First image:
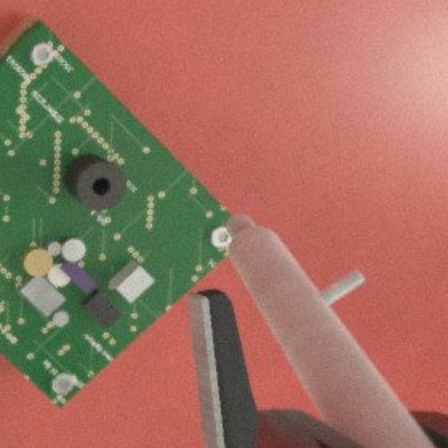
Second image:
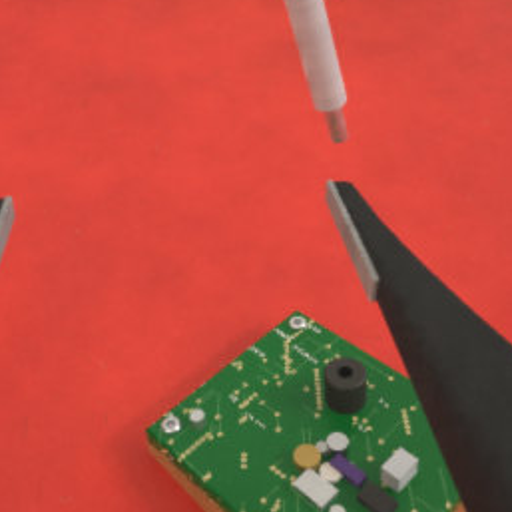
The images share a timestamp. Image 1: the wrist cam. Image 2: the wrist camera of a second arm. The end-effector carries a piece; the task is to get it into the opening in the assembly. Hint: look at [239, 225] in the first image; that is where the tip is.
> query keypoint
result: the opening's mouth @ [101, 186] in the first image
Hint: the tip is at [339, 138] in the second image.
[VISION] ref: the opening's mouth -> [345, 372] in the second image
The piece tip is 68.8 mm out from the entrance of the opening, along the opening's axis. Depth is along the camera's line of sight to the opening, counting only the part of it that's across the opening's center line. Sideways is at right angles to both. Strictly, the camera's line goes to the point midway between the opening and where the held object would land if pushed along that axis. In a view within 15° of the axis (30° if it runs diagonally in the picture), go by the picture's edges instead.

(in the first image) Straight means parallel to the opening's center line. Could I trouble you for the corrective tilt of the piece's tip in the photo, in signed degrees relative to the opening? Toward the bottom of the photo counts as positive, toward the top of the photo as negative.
+11°
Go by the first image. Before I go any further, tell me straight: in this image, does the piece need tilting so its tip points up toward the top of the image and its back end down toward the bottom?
No
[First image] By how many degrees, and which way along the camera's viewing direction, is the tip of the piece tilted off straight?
7° away from the camera
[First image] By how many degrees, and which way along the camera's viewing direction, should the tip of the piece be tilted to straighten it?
7° toward the camera
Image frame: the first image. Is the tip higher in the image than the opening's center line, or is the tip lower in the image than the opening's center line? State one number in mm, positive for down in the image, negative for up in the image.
-7
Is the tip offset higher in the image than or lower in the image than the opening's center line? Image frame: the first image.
higher
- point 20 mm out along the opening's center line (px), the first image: [130, 205]
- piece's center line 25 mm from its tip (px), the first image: [282, 291]
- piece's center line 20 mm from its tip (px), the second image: [319, 62]
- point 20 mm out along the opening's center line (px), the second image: [344, 319]
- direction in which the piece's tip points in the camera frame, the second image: [0.31, 0.69, 0.65]
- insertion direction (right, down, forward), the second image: [0.11, 0.79, 0.60]
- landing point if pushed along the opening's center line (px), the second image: [343, 350]
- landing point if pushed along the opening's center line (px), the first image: [104, 153]
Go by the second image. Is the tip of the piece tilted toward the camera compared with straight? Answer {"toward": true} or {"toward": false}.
{"toward": false}
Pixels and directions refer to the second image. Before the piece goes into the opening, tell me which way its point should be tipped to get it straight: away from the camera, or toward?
Toward
